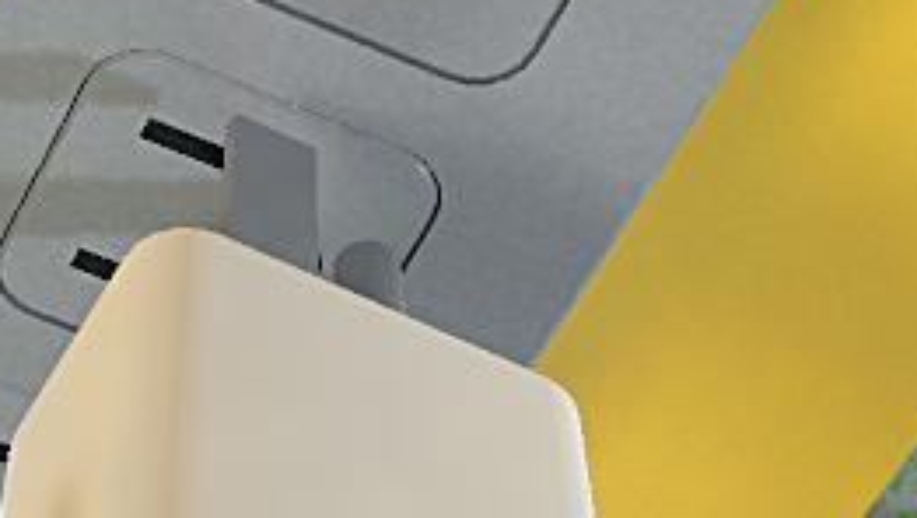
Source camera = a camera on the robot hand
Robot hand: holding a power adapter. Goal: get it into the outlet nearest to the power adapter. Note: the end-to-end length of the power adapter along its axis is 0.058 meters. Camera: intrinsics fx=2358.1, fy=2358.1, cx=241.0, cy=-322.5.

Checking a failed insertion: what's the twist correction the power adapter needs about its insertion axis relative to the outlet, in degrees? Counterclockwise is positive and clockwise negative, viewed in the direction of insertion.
3°
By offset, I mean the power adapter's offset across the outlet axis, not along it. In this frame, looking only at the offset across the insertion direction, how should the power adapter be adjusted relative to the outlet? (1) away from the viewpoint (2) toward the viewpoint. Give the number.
1
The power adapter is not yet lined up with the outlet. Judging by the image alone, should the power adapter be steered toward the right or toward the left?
Toward the left
